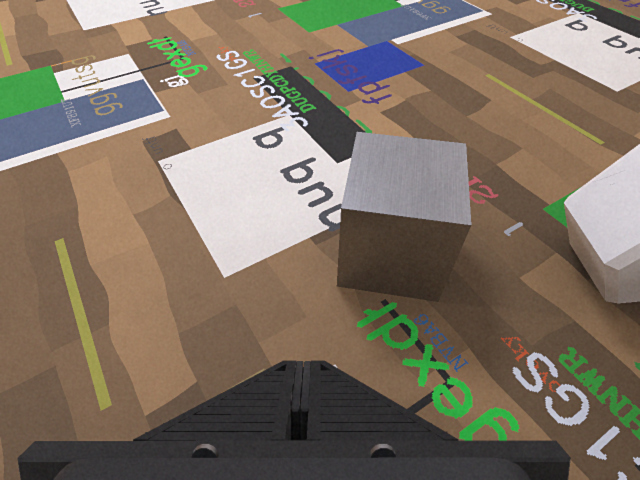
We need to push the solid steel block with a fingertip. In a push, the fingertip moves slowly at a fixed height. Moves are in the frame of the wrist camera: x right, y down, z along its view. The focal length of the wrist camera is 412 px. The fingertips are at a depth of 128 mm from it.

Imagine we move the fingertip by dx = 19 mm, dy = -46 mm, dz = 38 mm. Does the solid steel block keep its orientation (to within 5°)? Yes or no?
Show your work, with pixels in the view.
The push goes from (304, 382) to (353, 234).
In the view, it goes mostly up.
The center of mass is at (398, 218). Projected to the push's height, it's at (394, 233).
The push's line passes left of the center of mass.
Pushing up, left of the center of mass, turns it clockwise.
Answer: No

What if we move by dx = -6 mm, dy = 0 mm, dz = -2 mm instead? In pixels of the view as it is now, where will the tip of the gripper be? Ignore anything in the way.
(285, 385)

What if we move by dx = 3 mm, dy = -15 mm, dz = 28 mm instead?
(315, 315)
